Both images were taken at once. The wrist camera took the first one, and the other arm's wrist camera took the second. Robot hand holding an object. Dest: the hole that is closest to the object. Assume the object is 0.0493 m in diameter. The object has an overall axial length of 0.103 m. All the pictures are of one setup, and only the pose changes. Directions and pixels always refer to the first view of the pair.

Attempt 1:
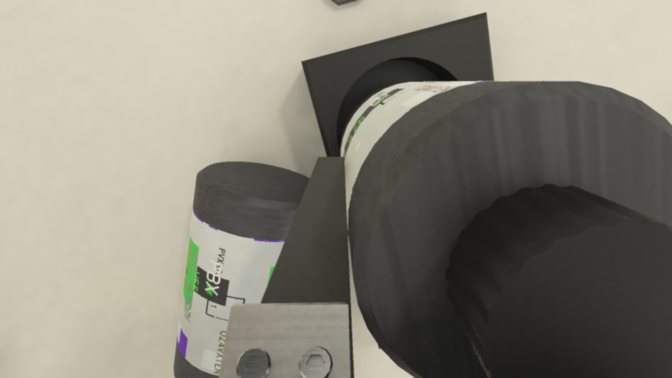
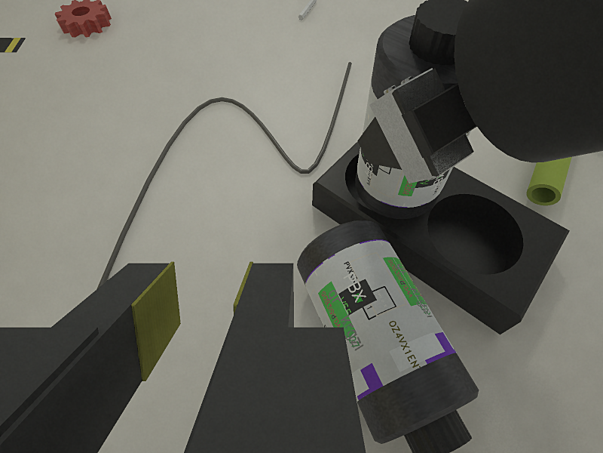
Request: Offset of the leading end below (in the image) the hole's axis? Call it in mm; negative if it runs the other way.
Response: +7.3

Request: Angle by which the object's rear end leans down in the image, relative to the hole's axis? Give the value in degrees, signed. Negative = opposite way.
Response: 0
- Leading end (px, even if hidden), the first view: (403, 148)
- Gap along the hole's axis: 0.6 mm

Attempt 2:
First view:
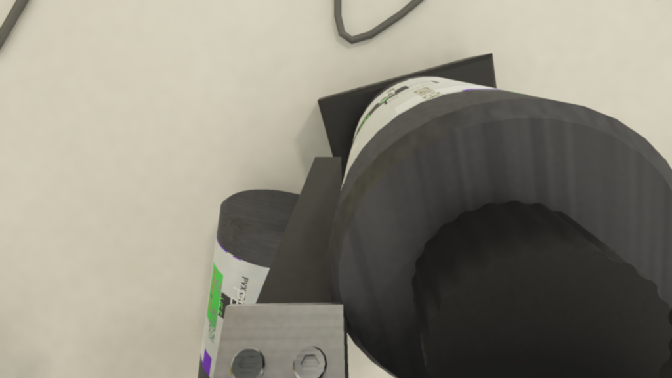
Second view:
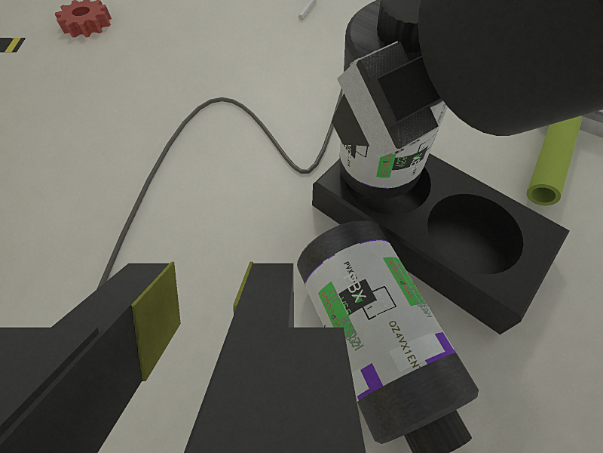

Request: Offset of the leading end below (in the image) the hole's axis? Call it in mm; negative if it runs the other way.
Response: -8.6

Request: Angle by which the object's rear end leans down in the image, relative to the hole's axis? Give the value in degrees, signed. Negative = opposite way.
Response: +3
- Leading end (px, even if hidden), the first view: (418, 143)
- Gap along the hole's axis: 4.5 mm

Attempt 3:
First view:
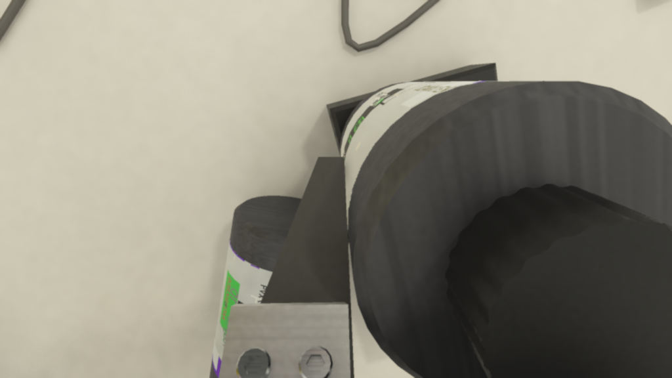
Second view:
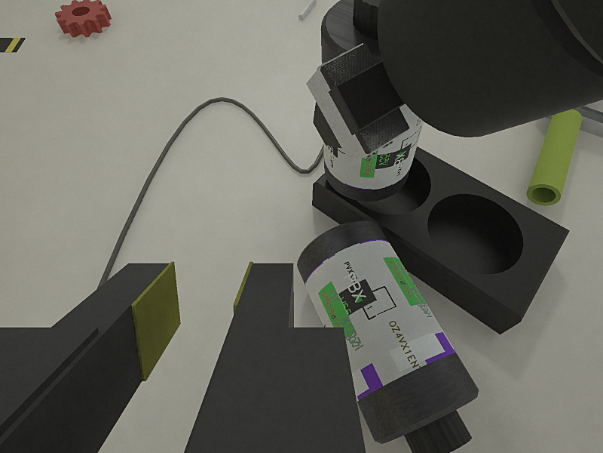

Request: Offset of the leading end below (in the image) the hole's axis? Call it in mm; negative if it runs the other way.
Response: -9.5

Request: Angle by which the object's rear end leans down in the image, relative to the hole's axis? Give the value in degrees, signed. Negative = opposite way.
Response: 0
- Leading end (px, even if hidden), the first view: (403, 148)
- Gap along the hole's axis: 7.8 mm

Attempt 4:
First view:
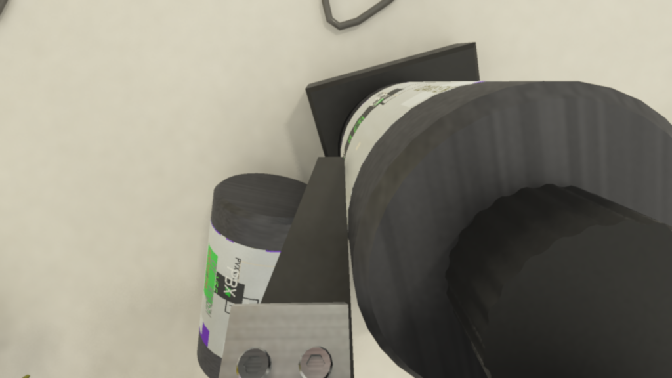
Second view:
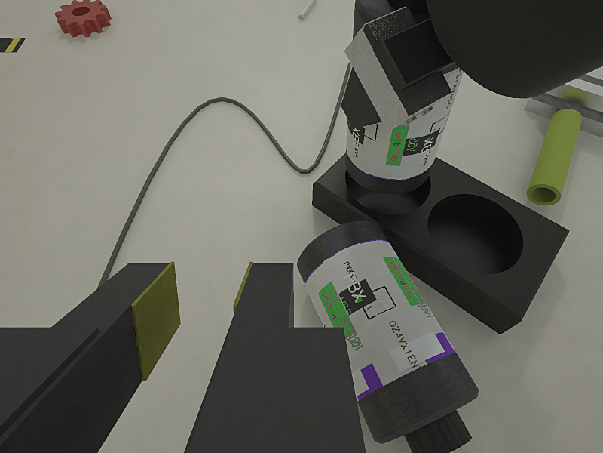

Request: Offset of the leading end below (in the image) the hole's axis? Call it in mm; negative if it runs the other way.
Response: -2.9

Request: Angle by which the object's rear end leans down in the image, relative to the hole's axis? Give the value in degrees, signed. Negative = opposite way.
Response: -4
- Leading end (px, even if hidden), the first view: (403, 148)
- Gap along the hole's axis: 11.5 mm
